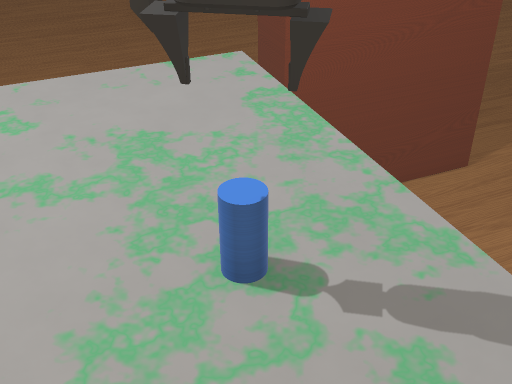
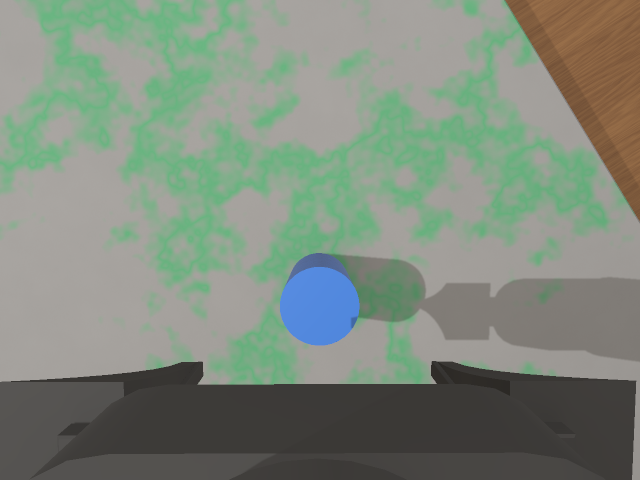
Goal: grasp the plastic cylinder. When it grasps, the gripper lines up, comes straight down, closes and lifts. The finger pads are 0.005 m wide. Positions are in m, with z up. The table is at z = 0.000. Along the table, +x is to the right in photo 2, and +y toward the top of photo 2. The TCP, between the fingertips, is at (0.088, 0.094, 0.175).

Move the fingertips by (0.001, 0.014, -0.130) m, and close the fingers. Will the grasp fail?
No

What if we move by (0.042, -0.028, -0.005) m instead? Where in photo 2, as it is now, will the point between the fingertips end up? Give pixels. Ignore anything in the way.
(438, 441)

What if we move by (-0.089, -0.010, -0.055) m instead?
(119, 348)

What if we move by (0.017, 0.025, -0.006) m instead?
(367, 289)

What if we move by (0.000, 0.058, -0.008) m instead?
(317, 193)
